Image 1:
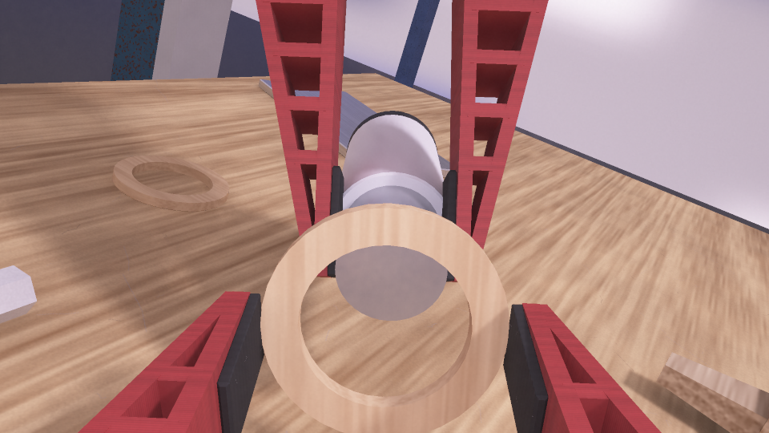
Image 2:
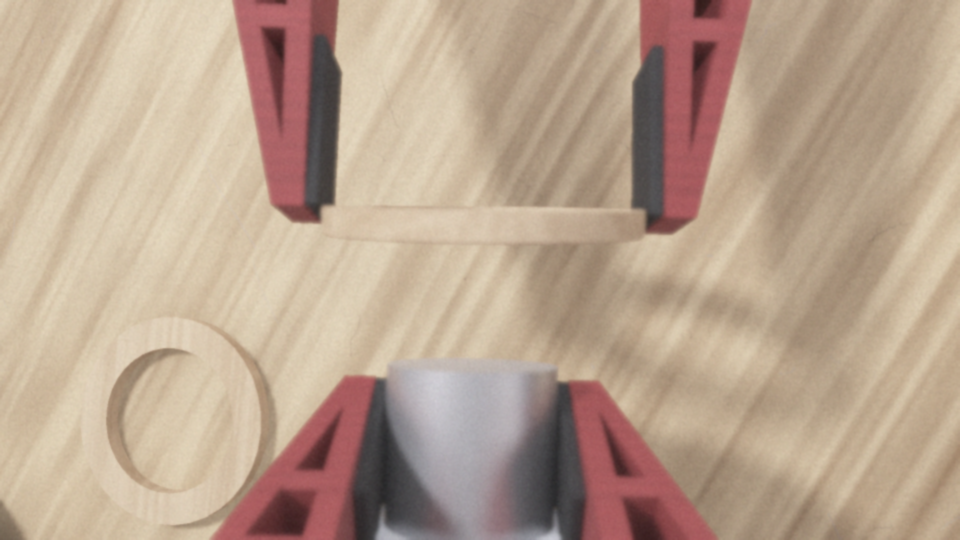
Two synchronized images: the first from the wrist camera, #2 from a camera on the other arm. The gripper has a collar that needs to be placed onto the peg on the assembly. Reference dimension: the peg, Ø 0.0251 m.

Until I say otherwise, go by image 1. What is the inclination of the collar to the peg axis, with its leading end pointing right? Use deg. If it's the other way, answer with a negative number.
-1

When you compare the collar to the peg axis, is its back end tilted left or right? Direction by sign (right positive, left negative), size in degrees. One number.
+1

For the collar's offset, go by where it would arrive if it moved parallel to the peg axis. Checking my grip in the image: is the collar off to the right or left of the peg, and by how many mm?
Left, 1 mm

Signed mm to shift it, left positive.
-1 mm

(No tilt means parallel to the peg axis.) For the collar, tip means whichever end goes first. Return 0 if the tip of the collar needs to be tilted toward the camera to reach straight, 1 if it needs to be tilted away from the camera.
0

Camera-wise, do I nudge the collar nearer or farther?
nearer

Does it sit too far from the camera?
Yes.

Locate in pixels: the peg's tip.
(391, 271)

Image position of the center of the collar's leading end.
(384, 320)

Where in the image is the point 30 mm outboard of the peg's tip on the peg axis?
(390, 345)

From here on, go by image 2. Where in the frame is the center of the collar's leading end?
(483, 235)

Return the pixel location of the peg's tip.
(472, 364)

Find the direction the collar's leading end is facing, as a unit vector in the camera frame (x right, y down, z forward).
[-0.01, 1.00, 0.09]

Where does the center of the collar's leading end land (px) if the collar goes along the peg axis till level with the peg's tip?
(480, 364)

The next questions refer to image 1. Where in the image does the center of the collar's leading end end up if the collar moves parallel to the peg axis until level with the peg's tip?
(385, 276)

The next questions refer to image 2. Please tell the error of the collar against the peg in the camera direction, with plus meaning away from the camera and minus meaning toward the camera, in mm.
+1 mm

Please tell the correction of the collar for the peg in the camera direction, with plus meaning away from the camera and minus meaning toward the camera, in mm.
-1 mm
